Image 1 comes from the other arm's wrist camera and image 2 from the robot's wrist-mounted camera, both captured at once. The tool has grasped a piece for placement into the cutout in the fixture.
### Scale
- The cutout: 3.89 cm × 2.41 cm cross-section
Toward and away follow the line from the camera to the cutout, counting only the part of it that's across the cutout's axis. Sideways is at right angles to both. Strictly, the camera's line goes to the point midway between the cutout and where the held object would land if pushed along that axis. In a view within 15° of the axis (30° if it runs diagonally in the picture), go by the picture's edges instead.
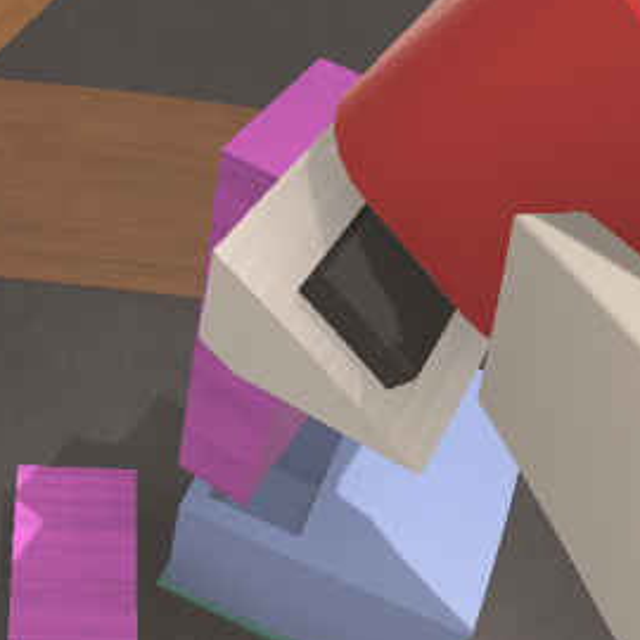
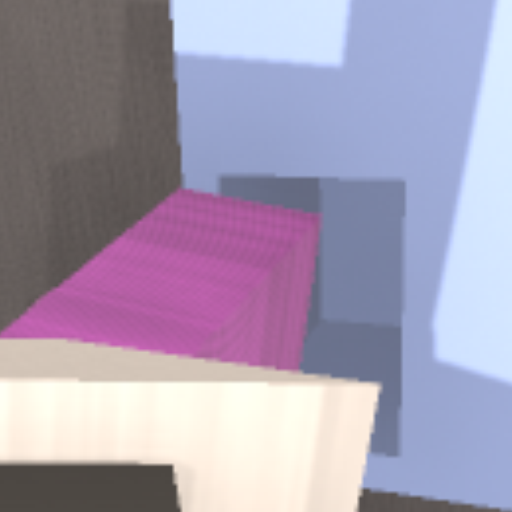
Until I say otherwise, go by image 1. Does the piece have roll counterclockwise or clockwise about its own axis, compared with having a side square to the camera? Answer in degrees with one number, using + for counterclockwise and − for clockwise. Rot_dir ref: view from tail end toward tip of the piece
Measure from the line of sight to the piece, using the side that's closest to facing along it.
-18
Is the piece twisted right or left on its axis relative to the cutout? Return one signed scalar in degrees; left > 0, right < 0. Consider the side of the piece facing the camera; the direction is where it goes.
9
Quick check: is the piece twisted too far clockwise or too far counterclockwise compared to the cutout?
clockwise
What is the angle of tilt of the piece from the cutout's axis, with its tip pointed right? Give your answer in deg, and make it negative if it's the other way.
0
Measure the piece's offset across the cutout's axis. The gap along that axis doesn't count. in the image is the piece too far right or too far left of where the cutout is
too far left
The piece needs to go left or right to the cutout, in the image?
Right
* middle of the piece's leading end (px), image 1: [247, 436]
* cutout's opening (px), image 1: [283, 454]
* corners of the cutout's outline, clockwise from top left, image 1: [268, 379], [351, 414], [298, 537], [208, 496]
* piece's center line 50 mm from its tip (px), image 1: [281, 311]
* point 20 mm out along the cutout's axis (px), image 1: [298, 412]
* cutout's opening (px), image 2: [310, 318]
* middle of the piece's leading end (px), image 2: [235, 319]
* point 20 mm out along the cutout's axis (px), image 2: [259, 382]
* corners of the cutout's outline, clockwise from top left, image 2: [218, 174], [405, 180], [399, 457], [231, 434]
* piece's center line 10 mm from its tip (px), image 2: [208, 348]
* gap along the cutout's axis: 1.4 mm
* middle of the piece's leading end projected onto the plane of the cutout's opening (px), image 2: [239, 315]
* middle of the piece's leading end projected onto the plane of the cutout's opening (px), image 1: [246, 439]
